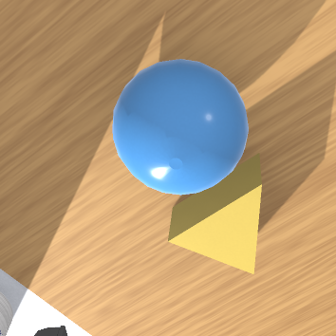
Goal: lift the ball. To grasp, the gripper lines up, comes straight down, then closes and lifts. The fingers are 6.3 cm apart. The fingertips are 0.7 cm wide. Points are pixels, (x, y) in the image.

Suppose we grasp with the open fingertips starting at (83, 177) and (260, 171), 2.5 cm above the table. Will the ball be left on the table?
Yes.
